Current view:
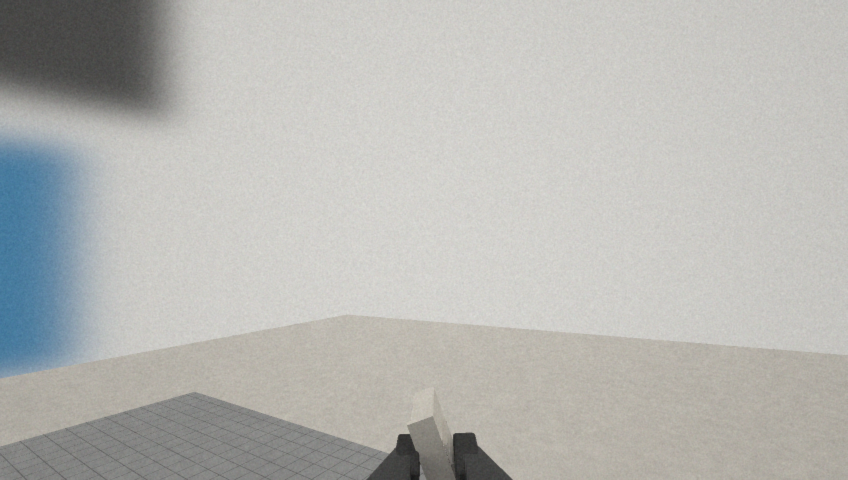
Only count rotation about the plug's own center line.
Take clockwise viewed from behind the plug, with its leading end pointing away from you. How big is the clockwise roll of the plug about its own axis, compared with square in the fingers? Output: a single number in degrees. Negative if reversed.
-19
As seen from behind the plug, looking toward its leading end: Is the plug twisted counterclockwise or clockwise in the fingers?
Counterclockwise
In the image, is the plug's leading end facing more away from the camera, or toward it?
Away
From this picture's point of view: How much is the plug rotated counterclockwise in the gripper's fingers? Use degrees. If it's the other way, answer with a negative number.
19
